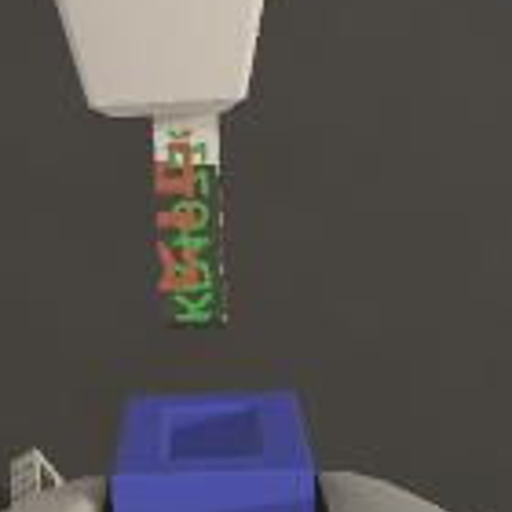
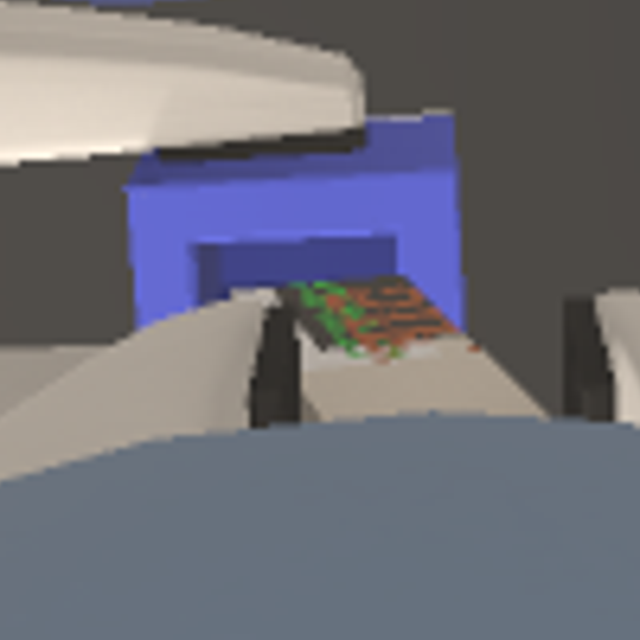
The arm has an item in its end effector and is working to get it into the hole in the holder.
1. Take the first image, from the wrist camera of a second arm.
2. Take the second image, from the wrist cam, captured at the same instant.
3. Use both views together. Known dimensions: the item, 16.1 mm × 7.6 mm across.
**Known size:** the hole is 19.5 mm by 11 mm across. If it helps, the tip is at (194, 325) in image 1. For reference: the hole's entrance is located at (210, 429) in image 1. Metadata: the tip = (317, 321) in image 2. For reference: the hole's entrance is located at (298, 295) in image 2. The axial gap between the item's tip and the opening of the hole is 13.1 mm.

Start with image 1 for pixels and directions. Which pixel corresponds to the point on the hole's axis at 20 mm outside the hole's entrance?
(206, 275)
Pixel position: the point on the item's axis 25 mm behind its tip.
(187, 129)
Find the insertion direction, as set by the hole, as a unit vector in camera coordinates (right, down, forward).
[0.04, 0.96, 0.28]
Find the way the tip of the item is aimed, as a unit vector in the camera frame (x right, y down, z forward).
[0.04, 1.00, 0.00]
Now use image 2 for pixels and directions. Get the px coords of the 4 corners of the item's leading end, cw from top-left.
(229, 291), (401, 272), (403, 351), (233, 371)
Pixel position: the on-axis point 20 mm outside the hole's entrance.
(286, 365)
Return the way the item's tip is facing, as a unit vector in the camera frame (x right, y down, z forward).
[-0.22, -0.19, 0.96]
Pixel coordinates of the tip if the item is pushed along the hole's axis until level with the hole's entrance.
(323, 278)
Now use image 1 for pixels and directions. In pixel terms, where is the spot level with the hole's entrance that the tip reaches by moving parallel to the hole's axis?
(198, 423)
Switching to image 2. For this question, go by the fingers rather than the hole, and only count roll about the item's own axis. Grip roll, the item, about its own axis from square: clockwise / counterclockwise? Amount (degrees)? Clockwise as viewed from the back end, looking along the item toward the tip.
0°
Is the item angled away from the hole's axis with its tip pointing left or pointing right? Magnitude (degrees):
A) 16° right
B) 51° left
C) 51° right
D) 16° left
D
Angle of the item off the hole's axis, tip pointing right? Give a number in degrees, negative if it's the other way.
-16
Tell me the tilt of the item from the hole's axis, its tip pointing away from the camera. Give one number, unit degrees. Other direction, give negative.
4
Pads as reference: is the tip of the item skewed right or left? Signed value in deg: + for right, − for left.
-17
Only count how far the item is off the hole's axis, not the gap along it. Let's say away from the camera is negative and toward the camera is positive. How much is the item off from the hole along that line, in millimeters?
+2.1 mm
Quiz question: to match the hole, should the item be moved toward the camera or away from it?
Away from it
